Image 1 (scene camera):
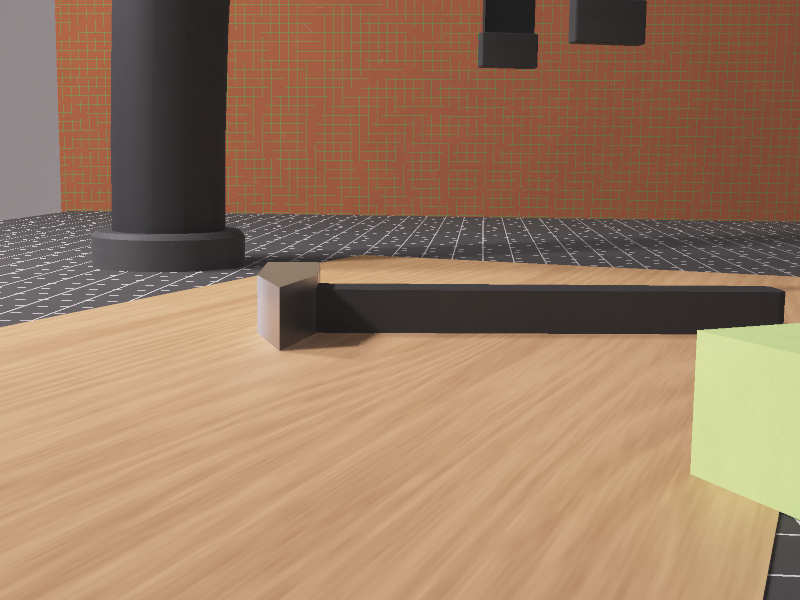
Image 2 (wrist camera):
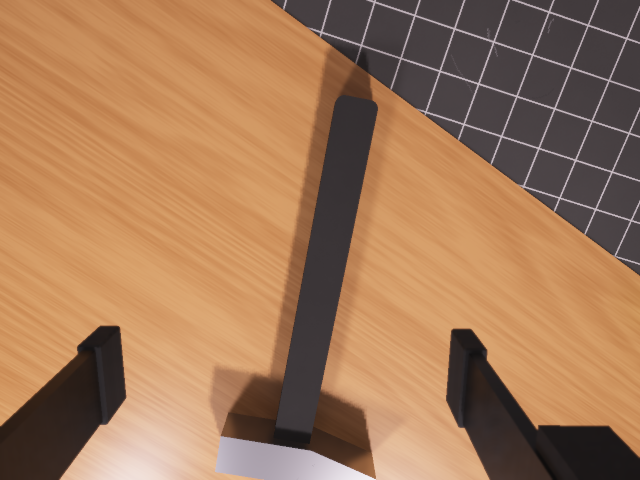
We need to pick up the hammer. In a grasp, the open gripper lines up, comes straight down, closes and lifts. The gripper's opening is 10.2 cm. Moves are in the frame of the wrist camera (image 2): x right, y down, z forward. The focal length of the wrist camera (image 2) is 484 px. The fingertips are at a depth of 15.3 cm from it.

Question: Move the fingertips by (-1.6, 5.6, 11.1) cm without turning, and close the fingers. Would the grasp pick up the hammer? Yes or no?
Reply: Yes
